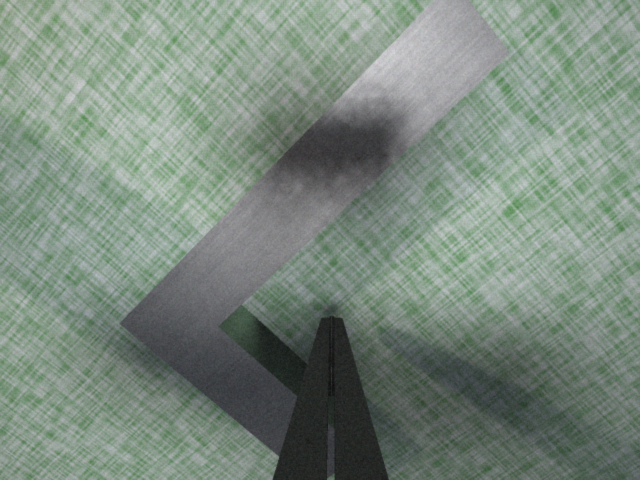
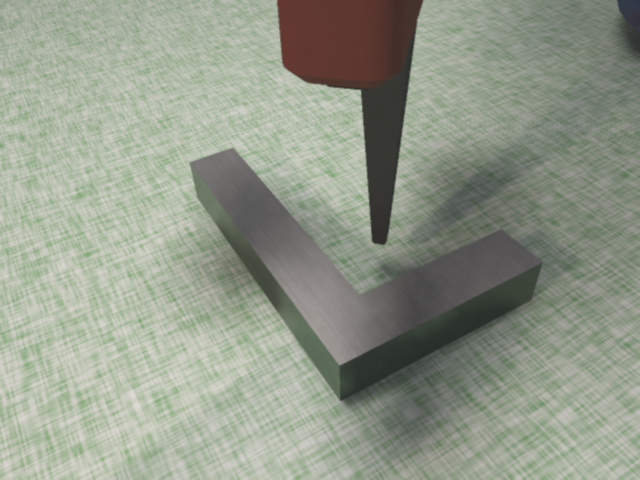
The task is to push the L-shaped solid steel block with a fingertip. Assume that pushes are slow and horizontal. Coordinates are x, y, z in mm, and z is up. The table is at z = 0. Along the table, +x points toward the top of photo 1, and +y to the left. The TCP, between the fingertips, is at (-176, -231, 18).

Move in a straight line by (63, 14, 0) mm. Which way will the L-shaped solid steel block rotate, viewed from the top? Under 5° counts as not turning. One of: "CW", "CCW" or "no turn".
CCW

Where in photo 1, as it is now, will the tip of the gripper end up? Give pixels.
(287, 143)

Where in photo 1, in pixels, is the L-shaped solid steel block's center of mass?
(287, 269)

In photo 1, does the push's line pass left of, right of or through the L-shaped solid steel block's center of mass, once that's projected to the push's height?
Right of it
